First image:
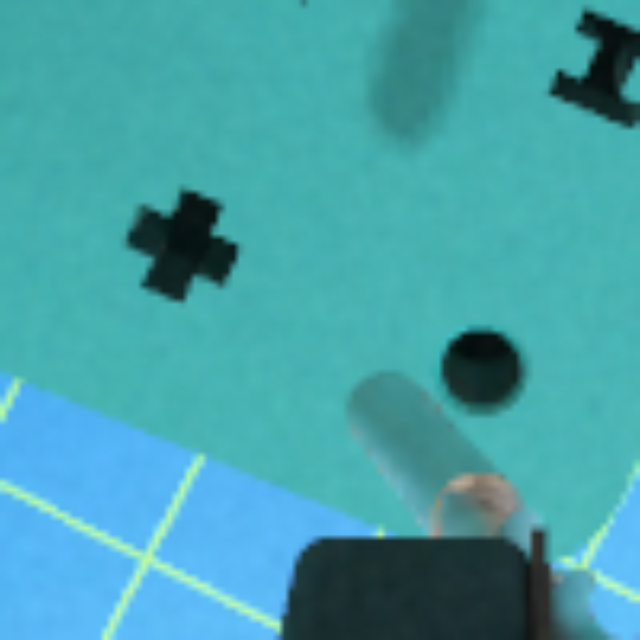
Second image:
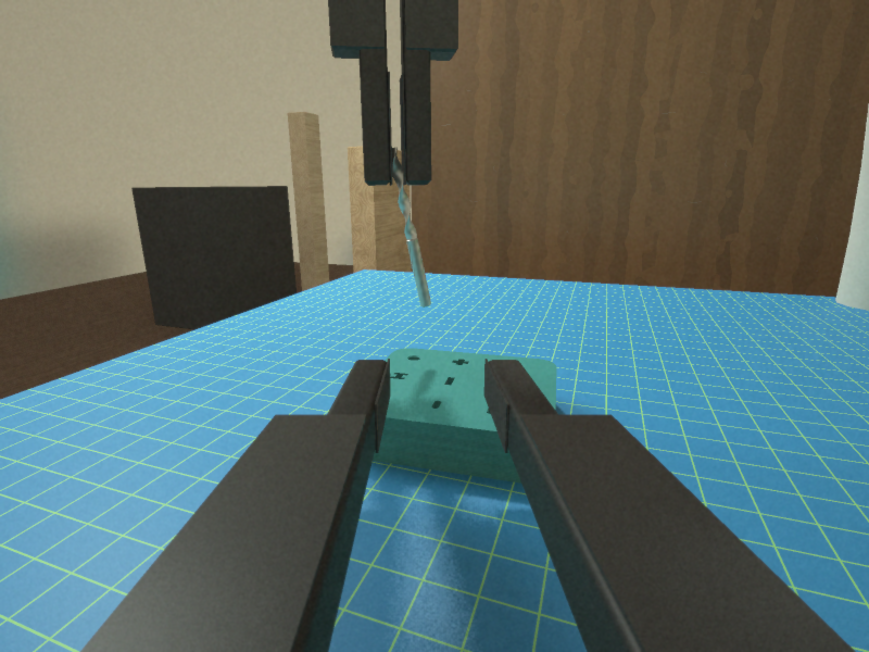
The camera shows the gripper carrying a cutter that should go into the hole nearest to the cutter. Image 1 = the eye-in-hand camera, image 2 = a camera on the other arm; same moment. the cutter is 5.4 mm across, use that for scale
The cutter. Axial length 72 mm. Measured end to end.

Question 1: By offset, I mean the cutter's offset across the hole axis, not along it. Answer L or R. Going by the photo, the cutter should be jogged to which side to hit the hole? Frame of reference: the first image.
R
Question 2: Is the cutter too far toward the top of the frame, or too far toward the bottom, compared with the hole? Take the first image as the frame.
Too far toward the top
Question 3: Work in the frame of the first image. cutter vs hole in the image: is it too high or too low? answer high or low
high
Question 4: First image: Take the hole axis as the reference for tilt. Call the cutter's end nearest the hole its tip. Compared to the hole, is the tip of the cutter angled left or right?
Left.
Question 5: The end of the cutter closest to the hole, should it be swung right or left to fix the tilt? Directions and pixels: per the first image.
It should be swung right.
